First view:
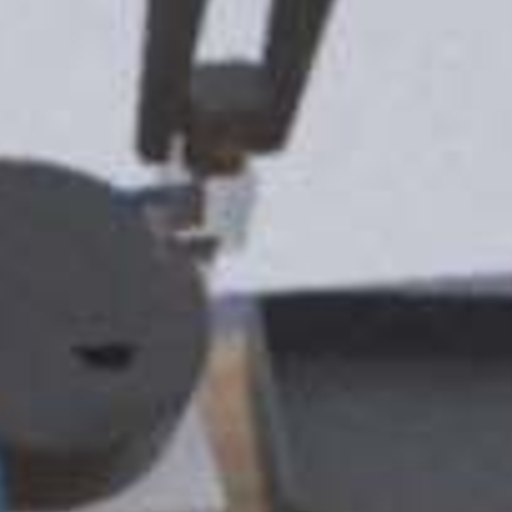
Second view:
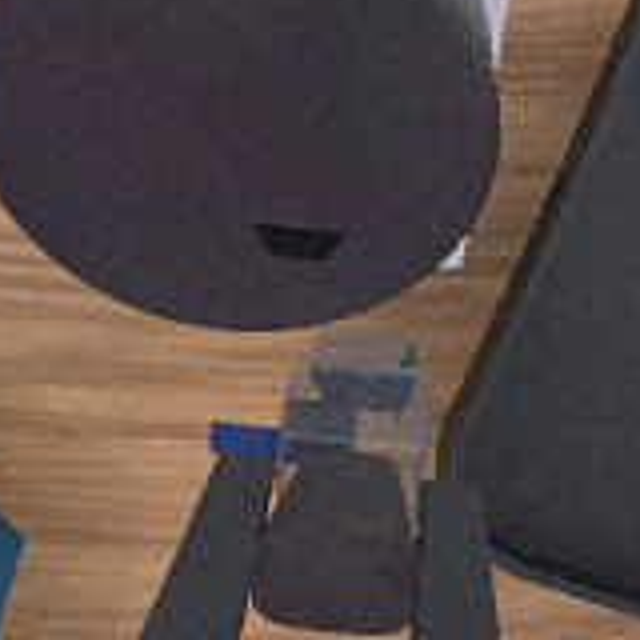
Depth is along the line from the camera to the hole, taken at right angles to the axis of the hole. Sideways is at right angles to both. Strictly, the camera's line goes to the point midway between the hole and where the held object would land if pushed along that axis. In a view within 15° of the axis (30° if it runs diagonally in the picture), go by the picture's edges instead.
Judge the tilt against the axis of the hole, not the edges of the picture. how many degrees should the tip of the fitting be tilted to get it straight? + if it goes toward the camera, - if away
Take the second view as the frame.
+12°
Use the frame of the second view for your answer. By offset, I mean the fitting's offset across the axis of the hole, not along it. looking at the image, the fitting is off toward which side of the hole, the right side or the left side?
the right side
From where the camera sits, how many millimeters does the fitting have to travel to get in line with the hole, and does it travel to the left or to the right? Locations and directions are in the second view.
11 mm, to the left
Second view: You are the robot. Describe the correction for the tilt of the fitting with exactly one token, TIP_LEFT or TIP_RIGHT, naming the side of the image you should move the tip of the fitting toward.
TIP_LEFT
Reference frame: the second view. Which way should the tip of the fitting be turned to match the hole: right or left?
Left
